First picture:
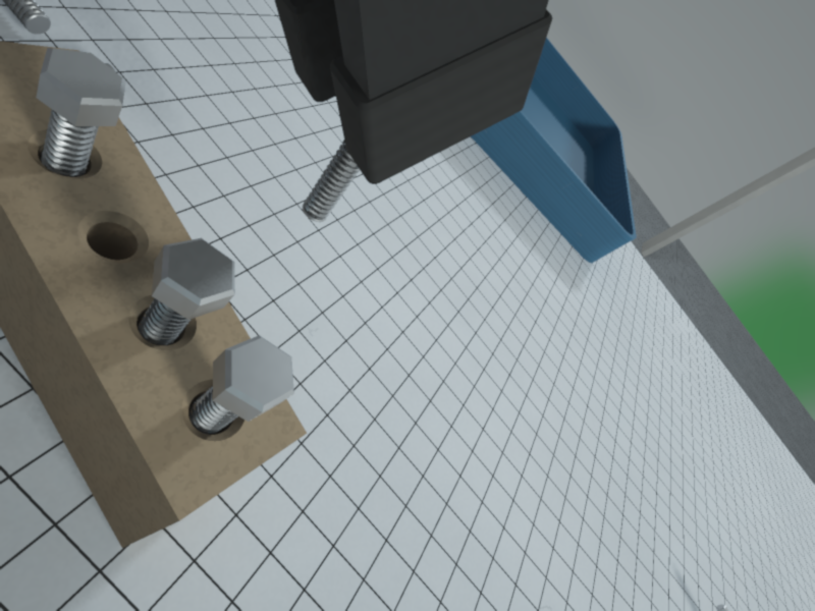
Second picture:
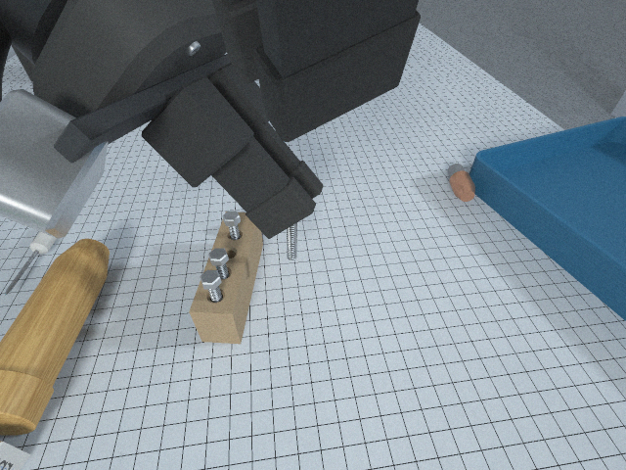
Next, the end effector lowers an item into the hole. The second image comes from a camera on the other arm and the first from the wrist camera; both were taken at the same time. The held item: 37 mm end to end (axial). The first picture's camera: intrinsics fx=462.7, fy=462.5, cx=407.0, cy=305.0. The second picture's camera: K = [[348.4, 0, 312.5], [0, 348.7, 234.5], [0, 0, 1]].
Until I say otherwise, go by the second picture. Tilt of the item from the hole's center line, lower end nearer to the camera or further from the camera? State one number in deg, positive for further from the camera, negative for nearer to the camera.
-7
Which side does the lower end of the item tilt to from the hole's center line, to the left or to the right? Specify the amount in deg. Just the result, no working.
Left, 4°
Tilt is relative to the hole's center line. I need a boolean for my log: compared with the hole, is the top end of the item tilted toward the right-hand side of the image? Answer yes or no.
yes
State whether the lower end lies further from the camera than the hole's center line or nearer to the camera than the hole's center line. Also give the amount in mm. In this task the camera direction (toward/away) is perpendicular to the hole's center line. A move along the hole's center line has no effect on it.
Nearer, 12.0 mm
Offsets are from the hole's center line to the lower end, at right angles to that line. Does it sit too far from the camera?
No.
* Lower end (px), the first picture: (313, 212)
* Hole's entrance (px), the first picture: (114, 236)
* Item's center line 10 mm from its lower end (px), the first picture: (340, 172)
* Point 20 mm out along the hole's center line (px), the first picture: (158, 133)
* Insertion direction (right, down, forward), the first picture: [-0.63, 0.45, 0.63]
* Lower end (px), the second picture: (291, 257)
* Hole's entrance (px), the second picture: (229, 253)
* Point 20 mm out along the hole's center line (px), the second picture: (222, 224)
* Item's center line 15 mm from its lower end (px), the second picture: (292, 233)
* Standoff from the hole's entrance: 2.2 mm
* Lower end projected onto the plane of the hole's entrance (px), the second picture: (292, 260)
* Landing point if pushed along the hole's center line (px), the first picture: (307, 219)
